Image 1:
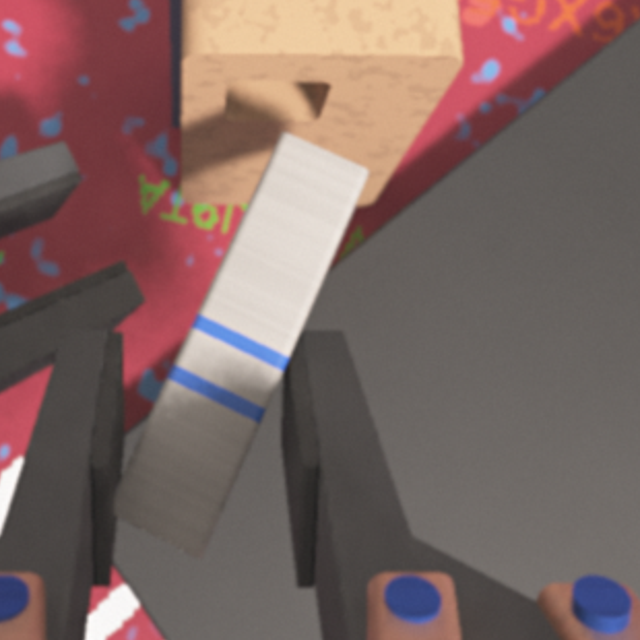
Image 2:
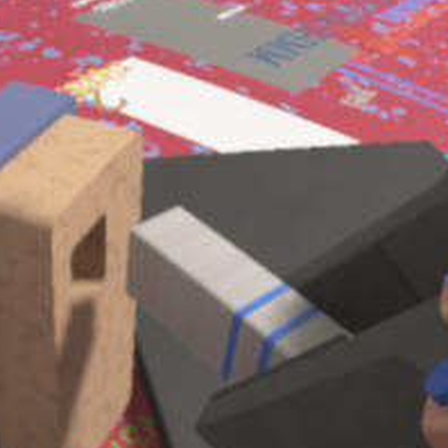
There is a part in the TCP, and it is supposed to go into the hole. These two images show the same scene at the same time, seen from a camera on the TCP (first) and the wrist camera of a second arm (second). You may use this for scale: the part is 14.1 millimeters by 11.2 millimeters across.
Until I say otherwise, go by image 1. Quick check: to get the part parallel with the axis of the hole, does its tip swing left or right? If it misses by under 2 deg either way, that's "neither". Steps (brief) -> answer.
Tip at (319, 164)
30 mm back along its center line: (216, 396)
If it were straight, that would be at (328, 421)
The difference has a component of 112.1 px left
At about 8.81 px/mm, that's 112.1 / 8.81 = 12.7 mm
Its rear end leans asin(12.7 / 30) = 25° that way, so its tip points right
Answer: left
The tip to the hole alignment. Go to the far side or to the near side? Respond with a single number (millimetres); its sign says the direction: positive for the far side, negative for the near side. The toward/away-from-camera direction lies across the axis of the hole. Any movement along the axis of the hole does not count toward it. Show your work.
Image 1: tip at (319, 164), hole at (275, 102)
Image 2: tip at (152, 250), hole at (89, 267)
Let g be the gap along the axis, d the offset away from image 1's camera, and s the offset to the right in image 1
s ≈ 5.3 mm
In image 1 it looks 7.8 mm out along the axis: 0.95 g + 0.32 d - 0.01 s = 7.8
In image 2 it looks -6.0 mm across the axis (down is positive): 0.67 d - 0.74 s = -6.0
Solving: g = 9.3 mm, d = -3.1 mm
Answer: 3.1
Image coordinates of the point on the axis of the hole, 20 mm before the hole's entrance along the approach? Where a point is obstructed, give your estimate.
(278, 257)
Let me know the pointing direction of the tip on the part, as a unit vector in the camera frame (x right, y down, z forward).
[0.42, -0.85, 0.30]
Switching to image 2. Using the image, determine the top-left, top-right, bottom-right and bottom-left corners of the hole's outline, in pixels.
(107, 209), (105, 281), (71, 325), (70, 251)
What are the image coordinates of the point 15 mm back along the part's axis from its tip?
(215, 300)
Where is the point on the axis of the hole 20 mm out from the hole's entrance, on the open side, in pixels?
(199, 304)
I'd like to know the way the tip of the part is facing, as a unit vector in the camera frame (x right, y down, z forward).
[-0.60, -0.56, 0.58]
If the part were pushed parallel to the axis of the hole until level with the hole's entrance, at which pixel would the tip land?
(102, 235)
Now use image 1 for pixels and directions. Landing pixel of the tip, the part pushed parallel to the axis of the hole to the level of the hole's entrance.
(317, 93)
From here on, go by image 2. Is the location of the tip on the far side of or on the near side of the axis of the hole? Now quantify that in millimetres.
1.5 mm to the far side
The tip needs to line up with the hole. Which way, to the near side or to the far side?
near side
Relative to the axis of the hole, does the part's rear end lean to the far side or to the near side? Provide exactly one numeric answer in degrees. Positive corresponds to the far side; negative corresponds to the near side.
-18
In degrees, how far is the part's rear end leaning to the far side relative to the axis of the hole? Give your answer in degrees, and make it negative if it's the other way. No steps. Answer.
-18
